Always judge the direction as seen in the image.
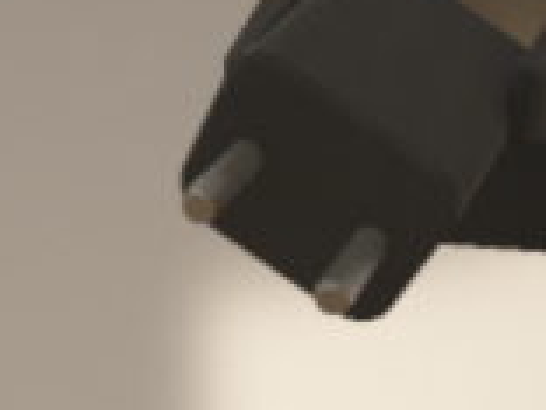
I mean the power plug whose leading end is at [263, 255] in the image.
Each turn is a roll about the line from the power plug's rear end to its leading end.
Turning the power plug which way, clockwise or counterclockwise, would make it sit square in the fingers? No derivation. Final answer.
Counterclockwise
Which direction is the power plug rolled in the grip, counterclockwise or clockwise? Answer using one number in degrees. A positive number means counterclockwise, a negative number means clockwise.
-31
